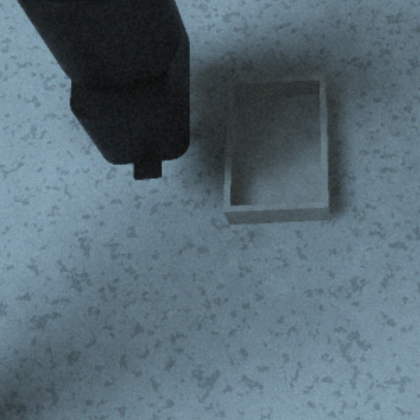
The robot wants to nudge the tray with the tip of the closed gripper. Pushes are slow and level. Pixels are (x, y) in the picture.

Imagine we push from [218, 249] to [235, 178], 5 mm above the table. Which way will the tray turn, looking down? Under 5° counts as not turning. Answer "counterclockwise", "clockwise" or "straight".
clockwise
